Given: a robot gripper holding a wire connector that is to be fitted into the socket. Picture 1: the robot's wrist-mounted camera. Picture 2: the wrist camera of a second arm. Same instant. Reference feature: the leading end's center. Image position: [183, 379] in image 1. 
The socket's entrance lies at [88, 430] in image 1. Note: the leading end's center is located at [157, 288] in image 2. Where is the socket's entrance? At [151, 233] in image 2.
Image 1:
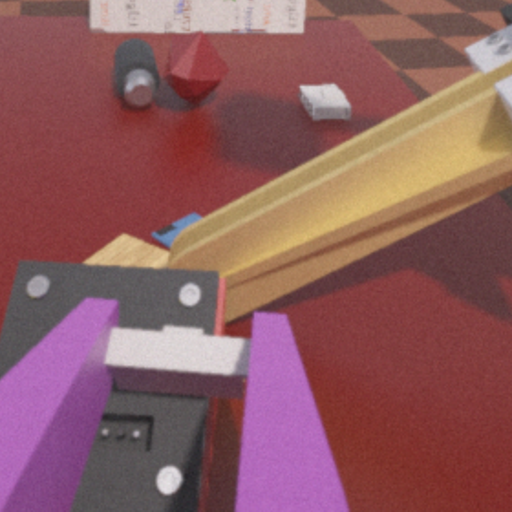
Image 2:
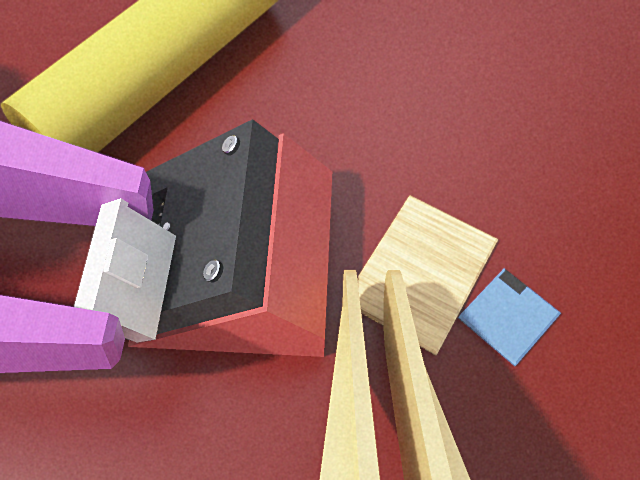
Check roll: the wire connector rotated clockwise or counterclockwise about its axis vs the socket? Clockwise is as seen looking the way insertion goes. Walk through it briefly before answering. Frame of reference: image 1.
Across its leading end, its midline runs from [121, 374] to [244, 384]
Matched to the socket, that would run from [121, 376] to [244, 382]
So it's rolled about 2° clockwise
=> clockwise
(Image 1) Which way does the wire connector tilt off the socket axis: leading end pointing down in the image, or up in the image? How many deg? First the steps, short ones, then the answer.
Leading end at [183, 379]
10 mm back along its center line: [181, 363]
If it were straight, that would be at [180, 368]
The difference has a component of 5.4 px up in the image
At about 6.01 px/mm, that's 5.4 / 6.01 = 0.9 mm
Its tail end leans asin(0.9 / 10) = 5° that way, so its leading end points down in the image
=> down, 5°
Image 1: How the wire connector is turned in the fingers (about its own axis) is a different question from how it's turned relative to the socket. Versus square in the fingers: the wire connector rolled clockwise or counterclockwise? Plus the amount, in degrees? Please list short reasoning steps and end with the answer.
Across its leading end, its midline runs from [121, 374] to [244, 384]
Square in the fingers, that would run from [121, 374] to [244, 384]
So it's rolled about 0°
=> 0°
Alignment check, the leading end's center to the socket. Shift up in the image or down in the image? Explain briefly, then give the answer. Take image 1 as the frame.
Leading end at [183, 379], socket at [88, 430]
Gap along the axis ≈ 1.8 mm
Pushed straight in, it lands at [183, 381]
Its miss has a component of 50.4 px up in the image
Scale that way ≈ 5.95 px/mm
Offset = 50.4 / 5.95 = 8.5 mm
=> down
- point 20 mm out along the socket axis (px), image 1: [70, 412]
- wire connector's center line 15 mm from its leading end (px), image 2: [103, 260]
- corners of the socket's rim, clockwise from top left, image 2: [152, 193], [167, 186], [150, 277], [134, 282]
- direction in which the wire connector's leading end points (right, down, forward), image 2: [0.55, 0.43, 0.72]
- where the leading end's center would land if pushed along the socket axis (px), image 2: [164, 290]
